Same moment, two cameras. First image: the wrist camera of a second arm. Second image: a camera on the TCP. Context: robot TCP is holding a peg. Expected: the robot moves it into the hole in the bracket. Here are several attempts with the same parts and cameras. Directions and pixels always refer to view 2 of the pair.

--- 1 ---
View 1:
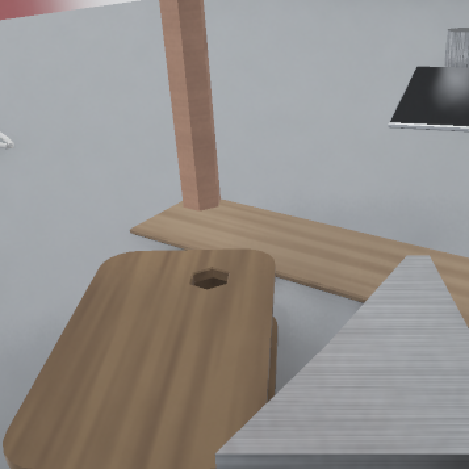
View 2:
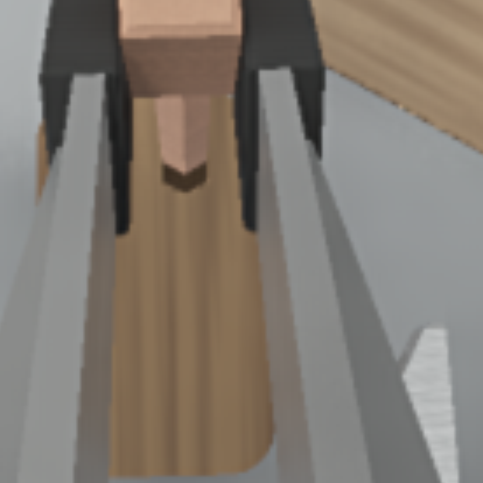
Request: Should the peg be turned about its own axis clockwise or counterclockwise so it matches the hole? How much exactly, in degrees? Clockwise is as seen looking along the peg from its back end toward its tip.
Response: 0 degrees
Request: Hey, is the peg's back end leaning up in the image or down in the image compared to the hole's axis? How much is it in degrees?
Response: 0 degrees
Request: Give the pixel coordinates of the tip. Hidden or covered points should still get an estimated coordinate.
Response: (184, 148)
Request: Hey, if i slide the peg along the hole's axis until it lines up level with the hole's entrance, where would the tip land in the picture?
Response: (184, 168)
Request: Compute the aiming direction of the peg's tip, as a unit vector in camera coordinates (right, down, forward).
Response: [0.01, 0.20, 0.98]

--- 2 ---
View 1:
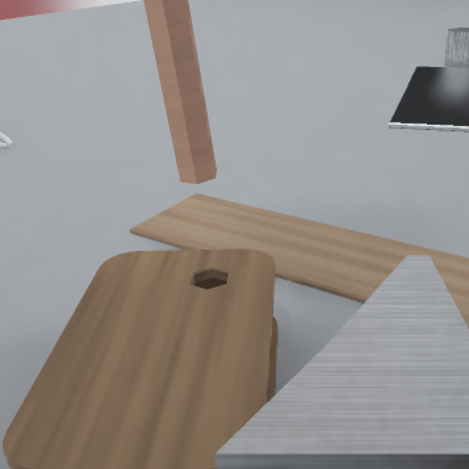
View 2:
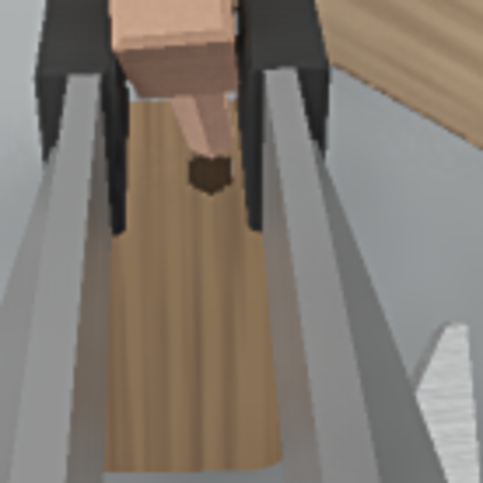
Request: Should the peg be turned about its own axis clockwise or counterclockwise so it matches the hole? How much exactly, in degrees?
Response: 3 degrees clockwise
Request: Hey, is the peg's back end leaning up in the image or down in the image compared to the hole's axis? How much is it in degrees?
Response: 3 degrees down
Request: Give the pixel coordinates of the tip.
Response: (210, 133)
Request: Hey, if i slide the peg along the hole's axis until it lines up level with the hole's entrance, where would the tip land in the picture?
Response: (208, 162)
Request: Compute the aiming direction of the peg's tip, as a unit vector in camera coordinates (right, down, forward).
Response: [0.07, 0.17, 0.98]

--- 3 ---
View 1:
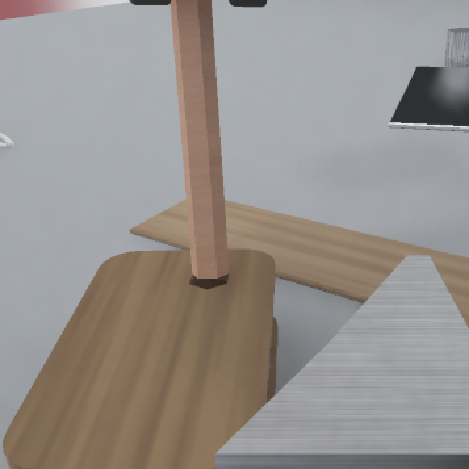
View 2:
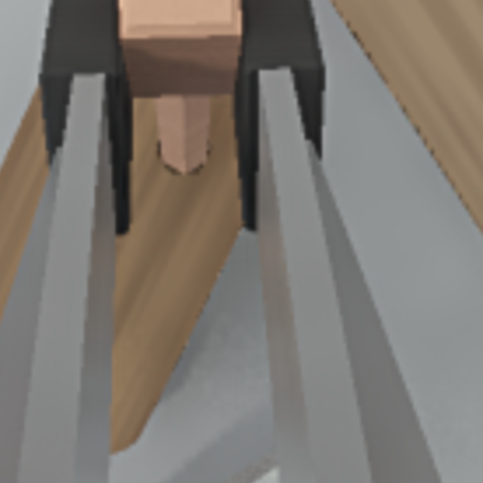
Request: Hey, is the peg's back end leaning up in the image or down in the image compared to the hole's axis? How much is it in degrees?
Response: 13 degrees up
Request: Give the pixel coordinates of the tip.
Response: (184, 148)
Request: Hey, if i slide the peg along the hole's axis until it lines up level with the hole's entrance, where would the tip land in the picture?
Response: (184, 148)
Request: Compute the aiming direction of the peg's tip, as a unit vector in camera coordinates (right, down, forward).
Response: [0.01, 0.20, 0.98]

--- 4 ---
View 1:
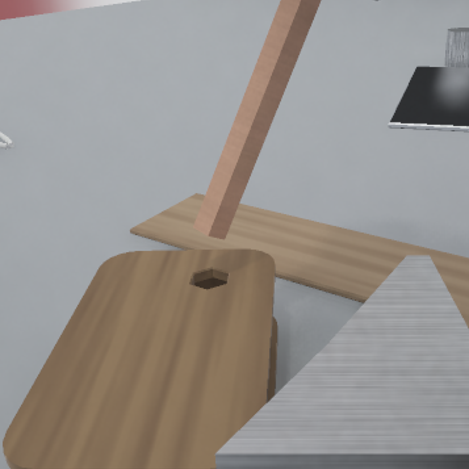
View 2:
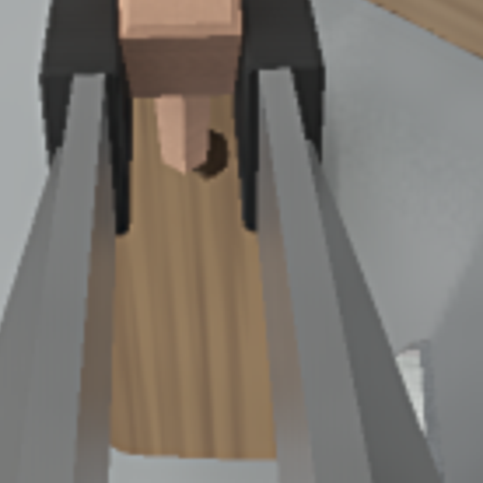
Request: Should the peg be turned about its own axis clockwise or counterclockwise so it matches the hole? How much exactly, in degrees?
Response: 0 degrees
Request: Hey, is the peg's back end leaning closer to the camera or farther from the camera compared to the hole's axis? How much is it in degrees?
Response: 25 degrees closer
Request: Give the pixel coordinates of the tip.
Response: (184, 148)
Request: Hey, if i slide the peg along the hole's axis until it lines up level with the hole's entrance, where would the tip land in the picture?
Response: (210, 145)
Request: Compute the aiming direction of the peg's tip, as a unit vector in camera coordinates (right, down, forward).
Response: [0.01, 0.20, 0.98]
